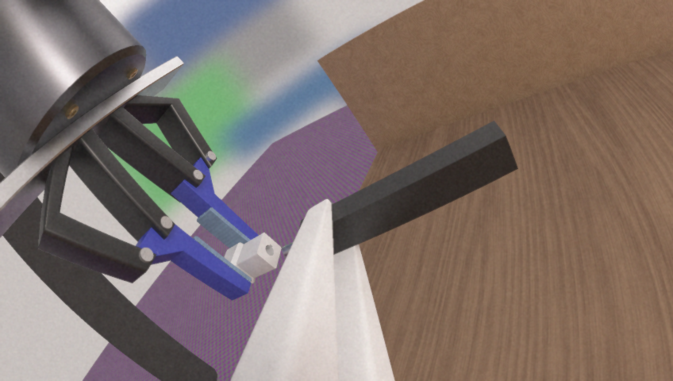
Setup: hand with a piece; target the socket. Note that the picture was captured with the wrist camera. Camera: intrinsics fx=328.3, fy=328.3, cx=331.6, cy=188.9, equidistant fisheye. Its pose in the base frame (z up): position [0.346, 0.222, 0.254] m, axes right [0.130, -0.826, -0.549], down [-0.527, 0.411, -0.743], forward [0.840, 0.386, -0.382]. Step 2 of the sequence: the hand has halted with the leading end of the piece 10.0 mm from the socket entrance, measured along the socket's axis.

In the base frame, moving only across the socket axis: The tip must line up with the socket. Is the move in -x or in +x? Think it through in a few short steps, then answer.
Move down in the image ≈ -3.1 mm, along [-0.48, -0.06, -0.88]
Move away from the camera ≈ 4.7 mm, along [0.88, -0.03, -0.48]
x: -3.1 × -0.48 + 4.7 × 0.88 = 5.6 mm
Answer: +x
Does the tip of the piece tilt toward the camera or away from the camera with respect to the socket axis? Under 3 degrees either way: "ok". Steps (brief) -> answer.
If it were straight, the piece would be seen about 53° from end-on
It's seen about 55° from end-on
Its tail end leans 55 - 53 = 2° away from the camera, so its tip points toward the camera
Answer: ok
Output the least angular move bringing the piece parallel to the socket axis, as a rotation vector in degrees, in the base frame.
[-2, 0, 0]
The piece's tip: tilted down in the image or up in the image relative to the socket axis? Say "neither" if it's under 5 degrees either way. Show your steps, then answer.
Tip at (285, 251)
50 mm back along its center line: (412, 192)
If it were straight, that would be at (408, 187)
The difference has a component of 6.1 px down in the image
At about 3.37 px/mm, that's 6.1 / 3.37 = 1.8 mm
Its tail end leans asin(1.8 / 50) = 2° that way, so its tip points up in the image
Answer: neither
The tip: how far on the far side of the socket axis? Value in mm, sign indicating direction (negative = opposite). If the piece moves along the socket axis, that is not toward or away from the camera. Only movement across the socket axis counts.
-4.7
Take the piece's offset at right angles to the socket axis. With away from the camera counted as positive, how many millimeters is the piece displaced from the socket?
-4.7 mm
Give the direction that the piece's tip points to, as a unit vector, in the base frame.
[0.00, 1.00, -0.02]
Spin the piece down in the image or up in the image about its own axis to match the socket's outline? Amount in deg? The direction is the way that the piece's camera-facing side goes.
Can't tell exactly from this view: probably between 9 degrees up and 24 degrees down. I'd look again from closer, or from another side.
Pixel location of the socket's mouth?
(269, 250)
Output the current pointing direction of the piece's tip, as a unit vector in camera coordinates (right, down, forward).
[-0.81, 0.43, 0.39]
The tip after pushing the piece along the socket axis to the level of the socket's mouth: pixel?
(266, 261)
